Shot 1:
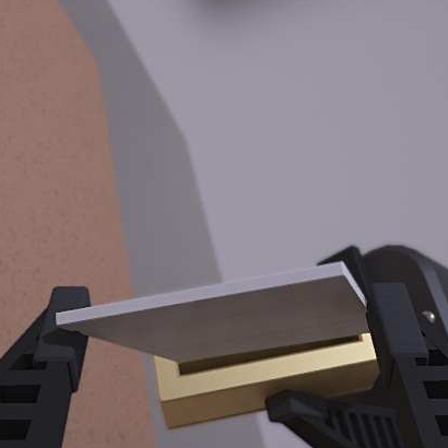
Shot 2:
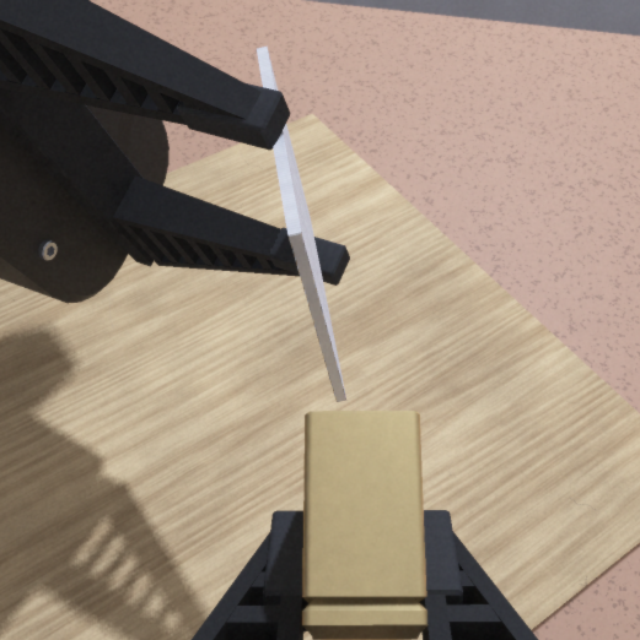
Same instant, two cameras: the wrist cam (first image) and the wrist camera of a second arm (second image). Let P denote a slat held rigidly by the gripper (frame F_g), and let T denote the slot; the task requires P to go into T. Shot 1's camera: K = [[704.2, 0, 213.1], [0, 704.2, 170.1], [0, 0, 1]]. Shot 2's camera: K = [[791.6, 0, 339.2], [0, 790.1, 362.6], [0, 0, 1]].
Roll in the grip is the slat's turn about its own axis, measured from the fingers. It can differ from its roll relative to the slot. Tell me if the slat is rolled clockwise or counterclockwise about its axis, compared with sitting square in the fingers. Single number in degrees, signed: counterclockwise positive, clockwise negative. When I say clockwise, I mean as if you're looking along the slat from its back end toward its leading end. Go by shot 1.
6
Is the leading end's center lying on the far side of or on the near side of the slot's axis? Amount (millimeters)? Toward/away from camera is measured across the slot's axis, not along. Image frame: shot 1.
Near side, 6.6 mm
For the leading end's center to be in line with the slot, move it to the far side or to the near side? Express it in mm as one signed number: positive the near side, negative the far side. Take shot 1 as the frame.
-6.6
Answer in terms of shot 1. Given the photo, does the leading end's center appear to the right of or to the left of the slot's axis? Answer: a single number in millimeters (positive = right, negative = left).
1.1
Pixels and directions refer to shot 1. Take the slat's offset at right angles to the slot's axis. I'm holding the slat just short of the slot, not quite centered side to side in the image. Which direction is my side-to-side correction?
Leftward.
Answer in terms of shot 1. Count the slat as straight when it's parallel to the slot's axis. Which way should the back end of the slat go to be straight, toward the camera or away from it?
Away from the camera, by 16°.
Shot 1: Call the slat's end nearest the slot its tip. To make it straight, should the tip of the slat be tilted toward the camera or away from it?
The tip should be tilted 16° toward the camera.
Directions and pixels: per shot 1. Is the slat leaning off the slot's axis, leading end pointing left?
No
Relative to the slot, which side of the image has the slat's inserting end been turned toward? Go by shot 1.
Right
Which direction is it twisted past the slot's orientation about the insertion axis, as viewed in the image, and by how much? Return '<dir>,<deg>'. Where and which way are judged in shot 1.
clockwise,7
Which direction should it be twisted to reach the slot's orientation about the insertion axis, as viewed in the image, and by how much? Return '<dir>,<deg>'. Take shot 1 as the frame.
counterclockwise,7
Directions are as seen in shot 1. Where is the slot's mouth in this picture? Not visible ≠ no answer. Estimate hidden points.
x=269, y=350
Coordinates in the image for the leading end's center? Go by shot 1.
x=275, y=342
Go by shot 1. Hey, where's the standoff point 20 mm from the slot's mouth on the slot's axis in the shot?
x=274, y=320
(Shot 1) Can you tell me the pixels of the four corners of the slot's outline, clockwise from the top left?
x=177, y=362, x=356, y=328, x=360, y=339, x=179, y=374
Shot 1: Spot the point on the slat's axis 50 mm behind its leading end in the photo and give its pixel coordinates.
x=203, y=301
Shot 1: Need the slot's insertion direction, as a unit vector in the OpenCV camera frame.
[0.01, 0.56, 0.83]
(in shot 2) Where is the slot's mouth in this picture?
x=360, y=459
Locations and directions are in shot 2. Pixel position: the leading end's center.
x=321, y=328
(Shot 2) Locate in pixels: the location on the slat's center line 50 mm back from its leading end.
x=289, y=157
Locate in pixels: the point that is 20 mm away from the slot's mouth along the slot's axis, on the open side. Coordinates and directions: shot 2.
x=358, y=346
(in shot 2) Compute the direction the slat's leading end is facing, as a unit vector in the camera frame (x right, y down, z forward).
[0.15, 0.77, -0.62]
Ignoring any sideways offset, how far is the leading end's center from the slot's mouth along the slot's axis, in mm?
23.9 mm
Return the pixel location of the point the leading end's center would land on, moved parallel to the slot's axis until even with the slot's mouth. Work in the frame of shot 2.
x=320, y=461
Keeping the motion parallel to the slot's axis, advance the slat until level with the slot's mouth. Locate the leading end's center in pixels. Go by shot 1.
x=270, y=377
